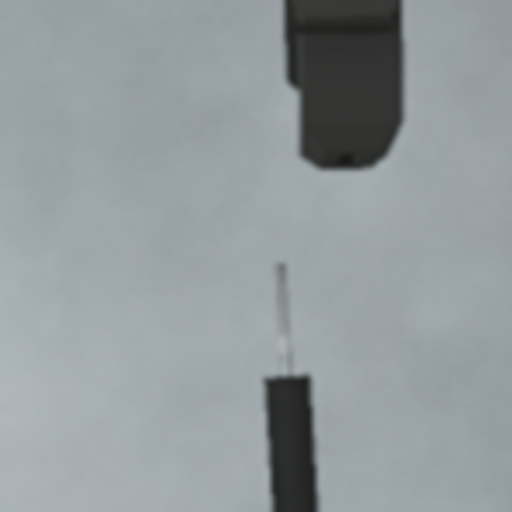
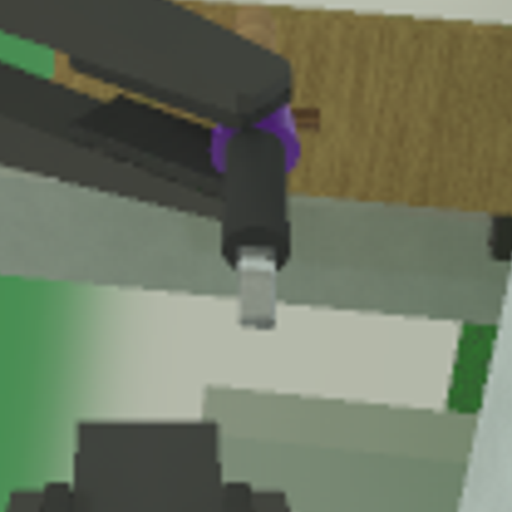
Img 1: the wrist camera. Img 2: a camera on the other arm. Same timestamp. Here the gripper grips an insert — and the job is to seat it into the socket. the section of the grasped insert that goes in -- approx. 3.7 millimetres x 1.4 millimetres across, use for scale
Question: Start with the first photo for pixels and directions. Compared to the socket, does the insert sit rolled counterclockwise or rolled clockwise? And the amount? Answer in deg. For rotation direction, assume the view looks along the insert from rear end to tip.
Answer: Can't tell exactly from this view: probably between 18° clockwise and 11° counterclockwise. I'd look again from closer, or from another side.

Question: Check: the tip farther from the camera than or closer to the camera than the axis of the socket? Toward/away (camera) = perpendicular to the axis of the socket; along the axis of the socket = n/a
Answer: Farther

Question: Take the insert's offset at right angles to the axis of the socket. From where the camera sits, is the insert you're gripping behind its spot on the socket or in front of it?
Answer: Behind

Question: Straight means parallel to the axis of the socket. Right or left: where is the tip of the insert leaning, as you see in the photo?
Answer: left

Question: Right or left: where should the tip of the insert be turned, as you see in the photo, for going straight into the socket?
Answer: right

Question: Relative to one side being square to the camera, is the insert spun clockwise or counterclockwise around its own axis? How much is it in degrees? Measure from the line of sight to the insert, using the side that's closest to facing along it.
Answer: Can't tell exactly from this view: somewhere between 10° clockwise and 43° counterclockwise. I'd look again from closer, or from another side.

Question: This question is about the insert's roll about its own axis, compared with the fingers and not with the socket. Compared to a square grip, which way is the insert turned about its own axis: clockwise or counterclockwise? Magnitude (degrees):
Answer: Hard to tell from this view: somewhere between 7° clockwise and 23° counterclockwise. A closer look or another angle would help.

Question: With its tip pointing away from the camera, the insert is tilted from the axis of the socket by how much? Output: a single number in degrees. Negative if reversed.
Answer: -3

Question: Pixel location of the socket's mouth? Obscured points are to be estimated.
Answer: (346, 160)

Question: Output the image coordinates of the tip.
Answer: (280, 264)

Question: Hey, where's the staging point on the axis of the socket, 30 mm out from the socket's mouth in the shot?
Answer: (350, 428)

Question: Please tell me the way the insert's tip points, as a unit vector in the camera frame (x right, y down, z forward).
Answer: [-0.06, -1.00, -0.06]

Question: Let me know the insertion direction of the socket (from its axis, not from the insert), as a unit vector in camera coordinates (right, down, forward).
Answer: [-0.02, -1.00, 0.00]

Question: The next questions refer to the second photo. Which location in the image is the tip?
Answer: (257, 323)

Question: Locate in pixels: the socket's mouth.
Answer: (145, 446)

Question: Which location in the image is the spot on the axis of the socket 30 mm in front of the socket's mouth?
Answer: (144, 268)

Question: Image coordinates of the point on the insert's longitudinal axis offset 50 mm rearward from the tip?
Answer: (254, 103)

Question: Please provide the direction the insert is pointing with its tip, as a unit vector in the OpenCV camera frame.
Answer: [-0.09, 0.55, -0.83]

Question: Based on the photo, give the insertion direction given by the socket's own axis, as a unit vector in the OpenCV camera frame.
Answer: [-0.03, 0.59, -0.80]

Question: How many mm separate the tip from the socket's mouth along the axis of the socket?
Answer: 10 mm

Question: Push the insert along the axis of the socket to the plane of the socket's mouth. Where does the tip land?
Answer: (263, 385)

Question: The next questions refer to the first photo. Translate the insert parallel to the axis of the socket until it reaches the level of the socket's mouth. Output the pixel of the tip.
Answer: (279, 185)
